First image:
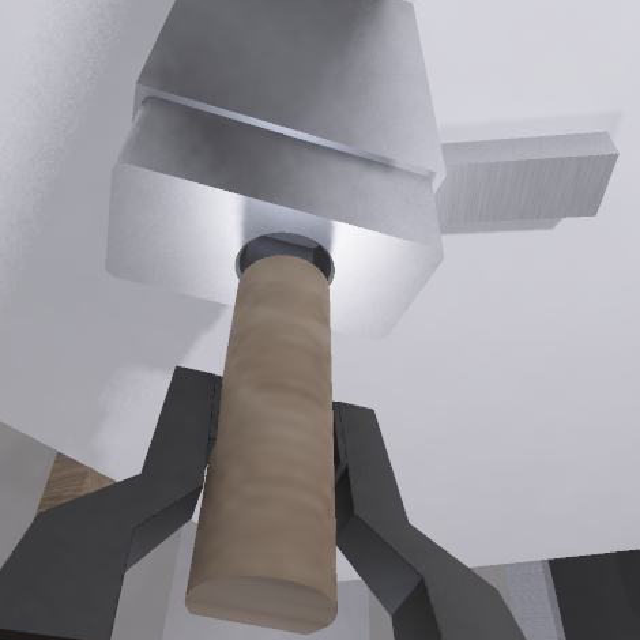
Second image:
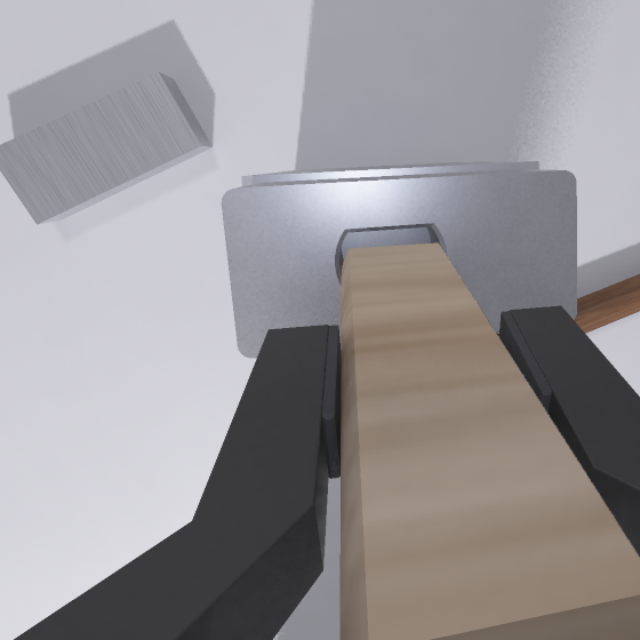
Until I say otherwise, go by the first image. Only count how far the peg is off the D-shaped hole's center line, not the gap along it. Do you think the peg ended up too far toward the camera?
Yes
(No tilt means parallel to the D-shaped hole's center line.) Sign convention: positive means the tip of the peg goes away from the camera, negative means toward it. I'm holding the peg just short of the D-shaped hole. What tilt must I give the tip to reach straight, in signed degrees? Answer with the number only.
-8
